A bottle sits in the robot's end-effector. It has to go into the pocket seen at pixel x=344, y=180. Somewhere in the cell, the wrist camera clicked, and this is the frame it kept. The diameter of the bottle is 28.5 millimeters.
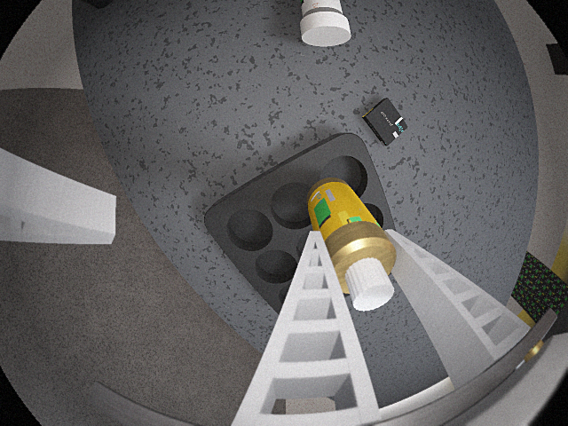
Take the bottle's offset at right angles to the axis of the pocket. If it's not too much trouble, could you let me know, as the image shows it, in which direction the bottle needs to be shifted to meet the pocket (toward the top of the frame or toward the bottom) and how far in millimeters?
Toward the top of the frame, 9.9 mm

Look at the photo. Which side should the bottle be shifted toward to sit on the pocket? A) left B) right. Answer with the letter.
B

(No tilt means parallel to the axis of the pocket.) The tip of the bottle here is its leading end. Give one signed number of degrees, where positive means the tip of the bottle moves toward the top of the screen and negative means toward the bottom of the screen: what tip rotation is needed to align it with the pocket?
-8

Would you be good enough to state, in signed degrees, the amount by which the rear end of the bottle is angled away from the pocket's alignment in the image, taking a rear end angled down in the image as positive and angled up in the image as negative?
+8°

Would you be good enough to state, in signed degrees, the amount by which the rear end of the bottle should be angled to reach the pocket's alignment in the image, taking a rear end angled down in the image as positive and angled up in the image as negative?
-8°
